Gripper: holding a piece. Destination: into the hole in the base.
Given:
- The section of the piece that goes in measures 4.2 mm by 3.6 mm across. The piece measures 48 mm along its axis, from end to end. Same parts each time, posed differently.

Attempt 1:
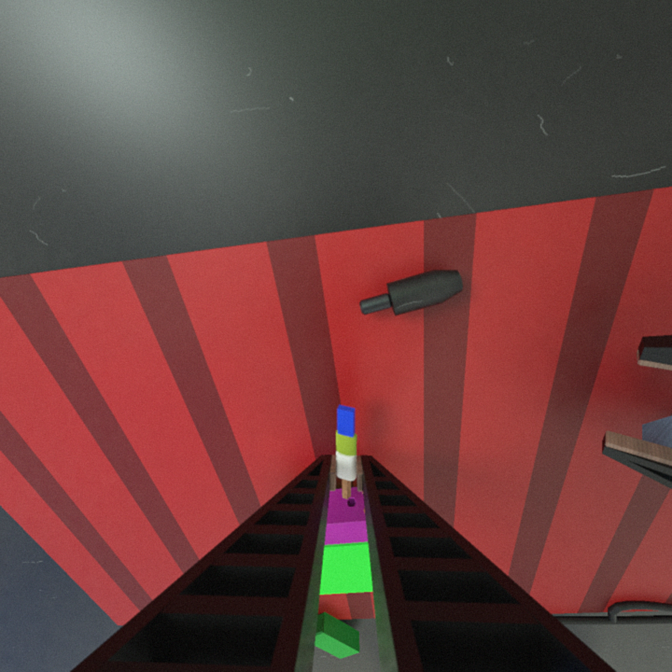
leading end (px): [346, 495]

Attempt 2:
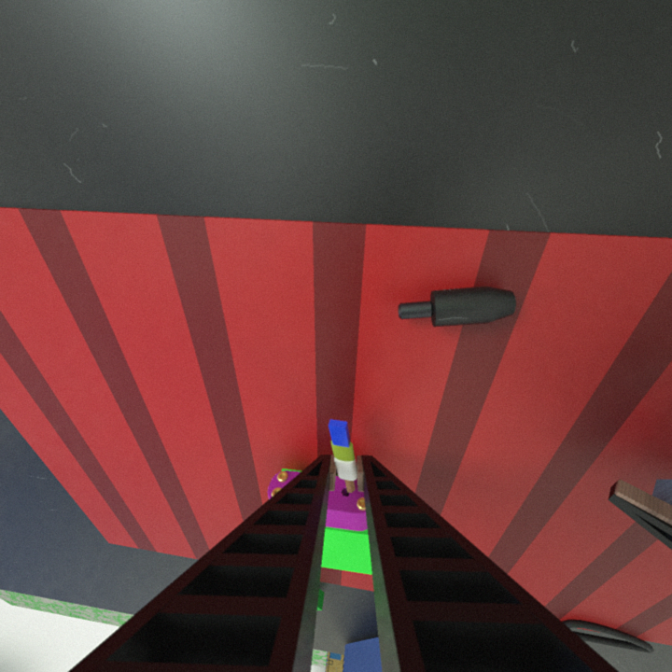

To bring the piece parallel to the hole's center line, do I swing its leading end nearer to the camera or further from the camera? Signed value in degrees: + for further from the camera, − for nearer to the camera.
-6
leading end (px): [350, 488]

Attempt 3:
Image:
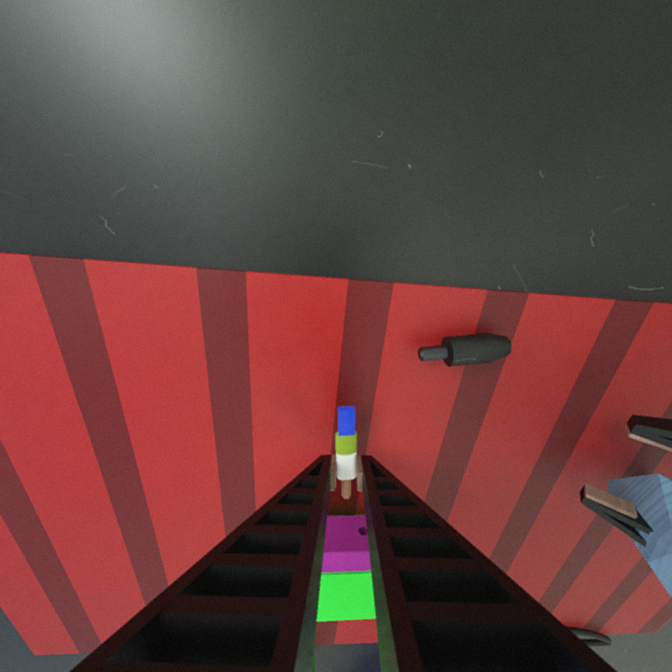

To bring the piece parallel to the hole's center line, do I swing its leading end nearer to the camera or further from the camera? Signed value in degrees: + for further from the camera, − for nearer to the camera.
-2
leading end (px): [346, 495]

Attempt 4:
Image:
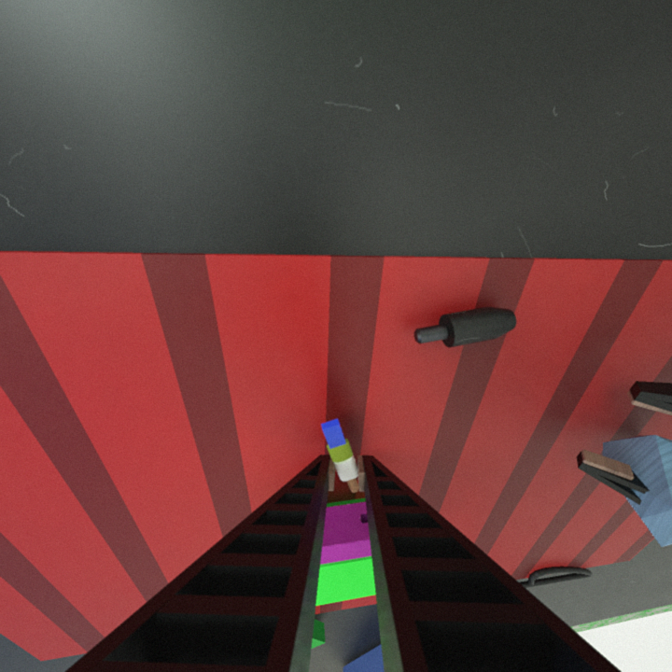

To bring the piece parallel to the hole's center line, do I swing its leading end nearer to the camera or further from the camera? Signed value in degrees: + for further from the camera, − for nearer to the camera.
-9
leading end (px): [354, 488]

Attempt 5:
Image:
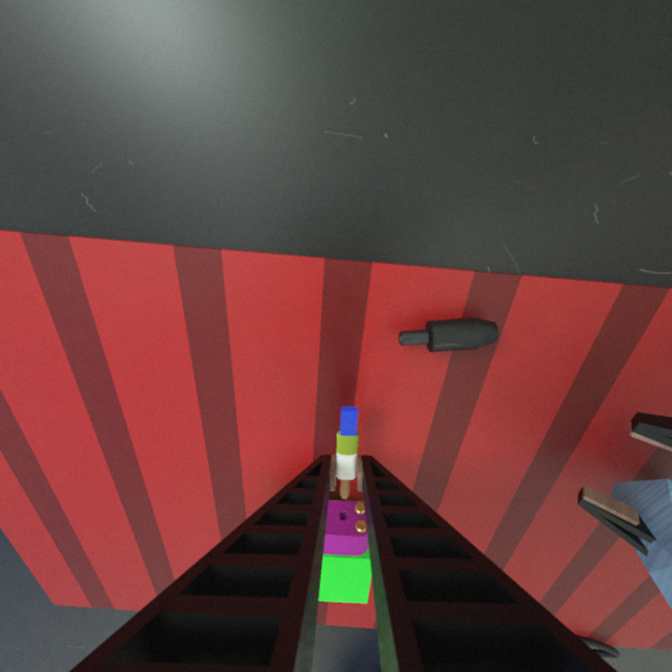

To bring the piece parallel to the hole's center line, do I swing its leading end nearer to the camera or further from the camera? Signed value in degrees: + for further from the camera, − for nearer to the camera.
0
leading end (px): [344, 495]

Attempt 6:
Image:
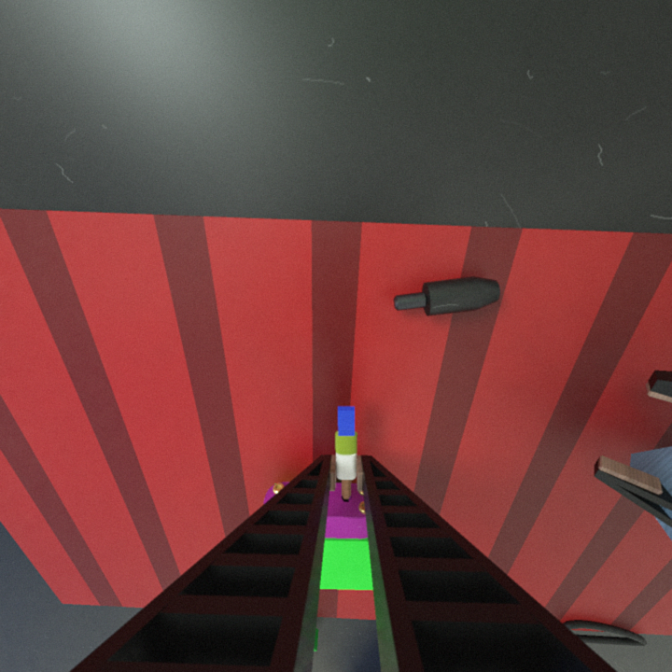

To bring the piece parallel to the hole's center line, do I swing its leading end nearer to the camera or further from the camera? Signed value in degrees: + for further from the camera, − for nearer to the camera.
0
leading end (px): [346, 495]

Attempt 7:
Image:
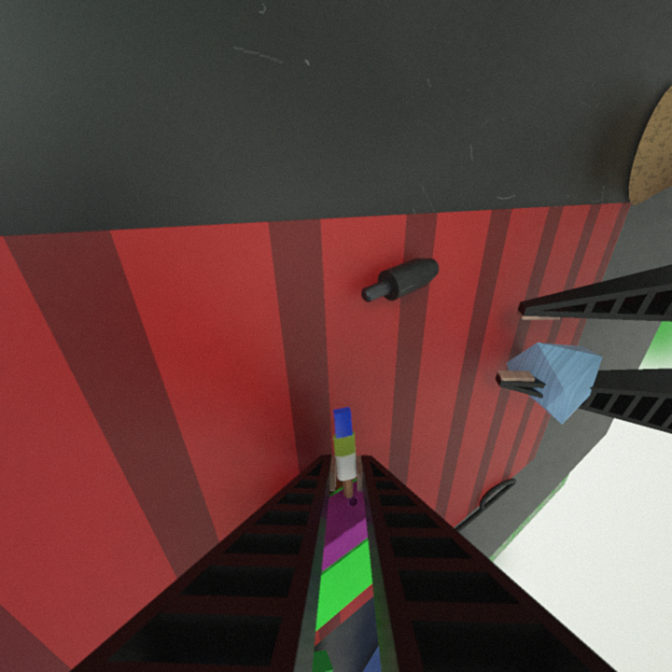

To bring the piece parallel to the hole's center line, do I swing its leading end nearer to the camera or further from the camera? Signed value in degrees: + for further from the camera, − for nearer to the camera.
0
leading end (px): [348, 494]

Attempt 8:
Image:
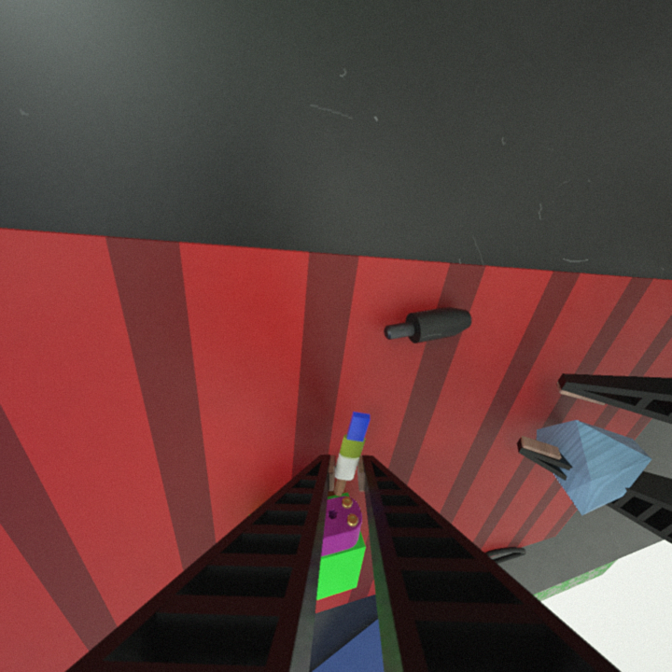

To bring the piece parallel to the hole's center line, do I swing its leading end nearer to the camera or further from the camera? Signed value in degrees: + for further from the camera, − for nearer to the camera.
-2
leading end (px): [338, 492]
